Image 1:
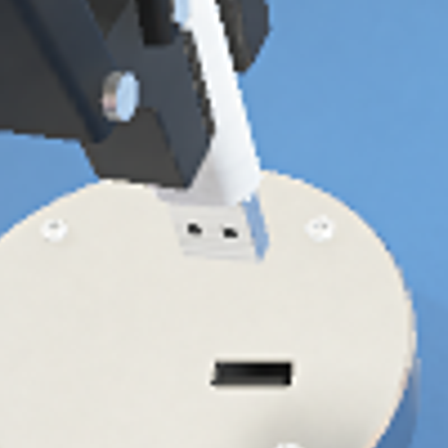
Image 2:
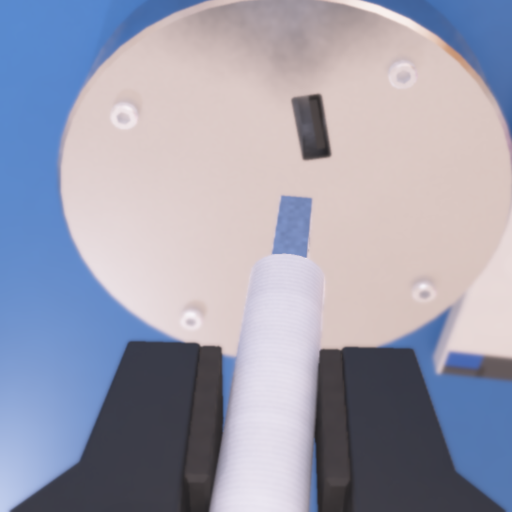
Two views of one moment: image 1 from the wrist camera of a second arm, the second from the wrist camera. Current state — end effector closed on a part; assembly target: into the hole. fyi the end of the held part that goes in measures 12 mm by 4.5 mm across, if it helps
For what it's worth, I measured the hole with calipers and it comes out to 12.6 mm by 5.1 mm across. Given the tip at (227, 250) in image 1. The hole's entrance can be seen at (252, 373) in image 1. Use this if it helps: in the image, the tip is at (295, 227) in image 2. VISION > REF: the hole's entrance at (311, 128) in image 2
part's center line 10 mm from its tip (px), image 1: (210, 196)
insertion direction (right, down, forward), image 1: [0.10, 0.66, 0.75]
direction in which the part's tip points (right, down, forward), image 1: [0.16, 0.73, 0.67]
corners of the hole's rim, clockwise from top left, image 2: (290, 97), (321, 93), (332, 157), (302, 161)
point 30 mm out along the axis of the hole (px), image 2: (317, 245)
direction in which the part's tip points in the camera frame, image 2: [0.10, -0.62, 0.78]
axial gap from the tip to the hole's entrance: 2.54 cm
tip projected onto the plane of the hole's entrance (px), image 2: (294, 131)
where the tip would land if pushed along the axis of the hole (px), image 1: (254, 358)

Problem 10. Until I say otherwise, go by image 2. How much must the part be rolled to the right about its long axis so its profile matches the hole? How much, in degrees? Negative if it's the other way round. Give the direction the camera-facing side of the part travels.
-11

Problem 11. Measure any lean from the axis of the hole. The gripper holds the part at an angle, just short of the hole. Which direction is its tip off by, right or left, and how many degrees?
Right, 5 degrees

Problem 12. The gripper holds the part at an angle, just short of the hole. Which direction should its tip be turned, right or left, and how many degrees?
Left, 5 degrees

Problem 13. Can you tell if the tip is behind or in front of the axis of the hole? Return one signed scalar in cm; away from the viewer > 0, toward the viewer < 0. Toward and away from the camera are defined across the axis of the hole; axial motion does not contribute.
0.05

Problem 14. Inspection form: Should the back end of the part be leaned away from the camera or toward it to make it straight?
The back end should be leaned 5° toward the camera.

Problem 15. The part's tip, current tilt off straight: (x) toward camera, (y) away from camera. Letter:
x

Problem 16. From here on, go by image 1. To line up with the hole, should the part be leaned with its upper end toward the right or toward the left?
Its upper end should be leaned toward the right.

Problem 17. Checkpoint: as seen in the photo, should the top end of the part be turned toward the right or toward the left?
right

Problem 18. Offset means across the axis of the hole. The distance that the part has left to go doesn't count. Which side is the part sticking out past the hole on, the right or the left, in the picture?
right
